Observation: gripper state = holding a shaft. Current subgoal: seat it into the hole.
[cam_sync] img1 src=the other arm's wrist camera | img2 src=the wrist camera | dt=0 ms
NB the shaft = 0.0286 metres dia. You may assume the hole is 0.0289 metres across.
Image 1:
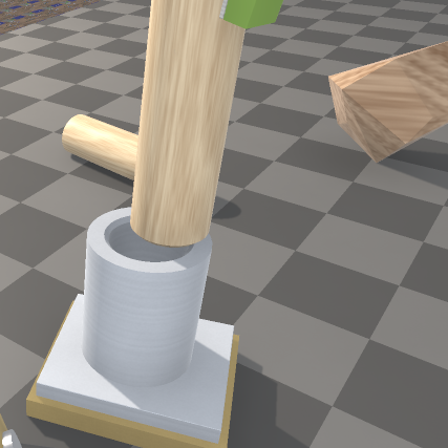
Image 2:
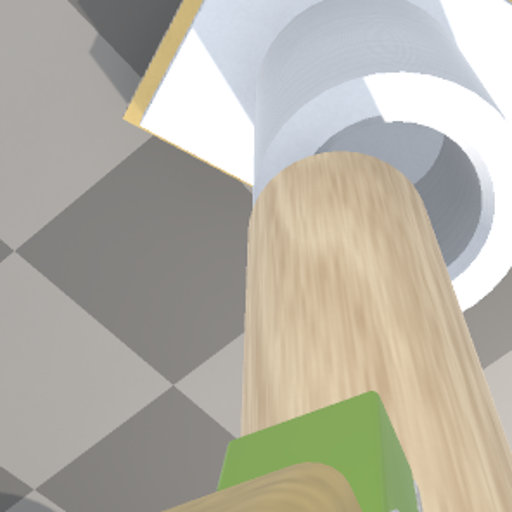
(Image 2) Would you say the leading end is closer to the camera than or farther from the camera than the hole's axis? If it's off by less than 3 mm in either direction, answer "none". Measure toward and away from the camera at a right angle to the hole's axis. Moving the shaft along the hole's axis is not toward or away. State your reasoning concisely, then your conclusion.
Image 2: leading end at (339, 231), hole at (395, 212)
Image 1: leading end at (168, 229), hole at (148, 237)
Let g be the gap along the axis, d the offset away from image 2's camera, and s the offset to the right in image 2
s ≈ -9.5 mm
In image 2 it looks 0.5 mm out along the axis: 0.43 g + 0.9 d + 0.07 s = 0.5
In image 1 it looks 3.6 mm out along the axis: 0.85 g + 0.43 d - 0.31 s = 3.6
Solving: g = 0.2 mm, d = 1.2 mm
So: none
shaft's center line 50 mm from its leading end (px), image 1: (186, 100)
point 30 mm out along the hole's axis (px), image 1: (157, 162)
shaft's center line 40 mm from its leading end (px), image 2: (360, 371)
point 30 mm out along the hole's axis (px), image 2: (421, 306)
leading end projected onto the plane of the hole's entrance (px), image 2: (339, 231)
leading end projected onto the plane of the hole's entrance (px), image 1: (168, 229)
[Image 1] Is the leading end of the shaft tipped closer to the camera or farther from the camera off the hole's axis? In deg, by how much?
0°
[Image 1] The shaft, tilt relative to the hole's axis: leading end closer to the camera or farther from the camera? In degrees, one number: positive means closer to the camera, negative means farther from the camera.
0
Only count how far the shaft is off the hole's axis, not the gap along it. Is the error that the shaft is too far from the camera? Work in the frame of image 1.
Yes
